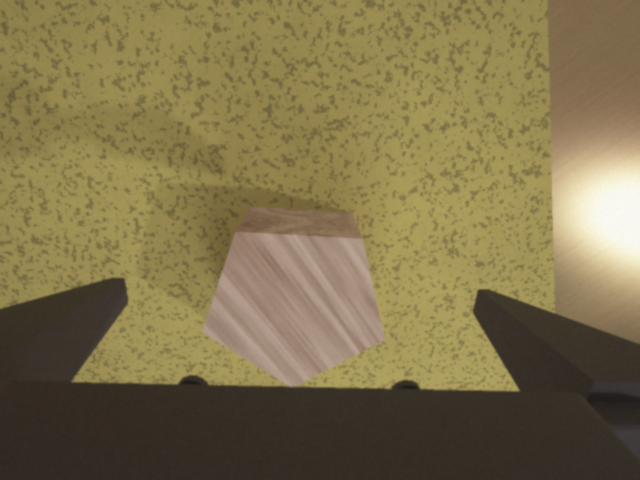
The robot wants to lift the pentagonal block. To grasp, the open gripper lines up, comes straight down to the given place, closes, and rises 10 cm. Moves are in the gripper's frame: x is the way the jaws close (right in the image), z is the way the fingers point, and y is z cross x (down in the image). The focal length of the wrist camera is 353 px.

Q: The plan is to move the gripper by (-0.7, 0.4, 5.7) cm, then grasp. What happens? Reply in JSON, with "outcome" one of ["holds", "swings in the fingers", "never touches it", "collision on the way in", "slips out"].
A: {"outcome": "holds"}

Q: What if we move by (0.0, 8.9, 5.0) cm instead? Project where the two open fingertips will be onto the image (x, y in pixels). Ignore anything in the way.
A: (198, 392) and (400, 396)

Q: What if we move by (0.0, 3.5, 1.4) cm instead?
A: (159, 354) and (440, 361)

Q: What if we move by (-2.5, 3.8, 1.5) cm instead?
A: (93, 358) and (375, 364)

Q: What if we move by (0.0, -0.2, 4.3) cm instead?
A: (177, 233) and (431, 243)
